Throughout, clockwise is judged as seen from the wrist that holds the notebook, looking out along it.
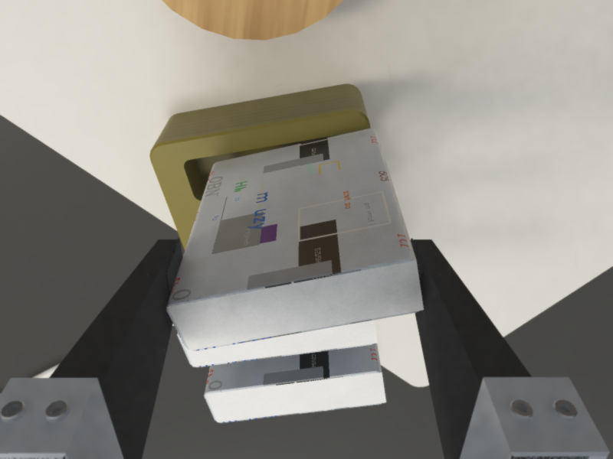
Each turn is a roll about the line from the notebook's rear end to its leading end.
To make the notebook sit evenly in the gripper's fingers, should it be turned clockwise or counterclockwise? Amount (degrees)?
14° clockwise
